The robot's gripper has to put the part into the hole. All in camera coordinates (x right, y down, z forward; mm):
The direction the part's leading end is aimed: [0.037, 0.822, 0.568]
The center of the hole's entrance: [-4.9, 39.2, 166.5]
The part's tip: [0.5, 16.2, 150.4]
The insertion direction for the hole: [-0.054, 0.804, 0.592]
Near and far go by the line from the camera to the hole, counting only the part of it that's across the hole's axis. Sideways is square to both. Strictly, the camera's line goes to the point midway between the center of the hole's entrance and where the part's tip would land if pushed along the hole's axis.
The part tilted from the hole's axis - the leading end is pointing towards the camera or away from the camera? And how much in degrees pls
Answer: 2 deg towards
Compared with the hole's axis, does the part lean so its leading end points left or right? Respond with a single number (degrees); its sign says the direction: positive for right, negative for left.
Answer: 5
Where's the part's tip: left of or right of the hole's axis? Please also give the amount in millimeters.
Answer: 3.9 mm right
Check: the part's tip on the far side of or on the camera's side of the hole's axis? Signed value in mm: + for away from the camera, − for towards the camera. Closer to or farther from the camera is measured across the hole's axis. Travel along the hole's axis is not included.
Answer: 0.8
